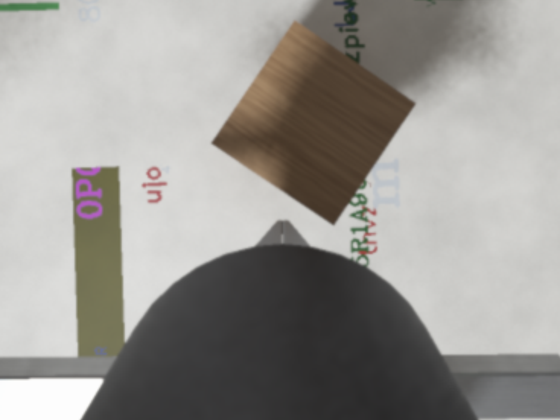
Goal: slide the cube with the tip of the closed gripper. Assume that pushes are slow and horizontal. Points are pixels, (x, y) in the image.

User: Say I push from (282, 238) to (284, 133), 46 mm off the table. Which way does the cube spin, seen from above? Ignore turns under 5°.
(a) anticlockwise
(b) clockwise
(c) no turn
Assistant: b
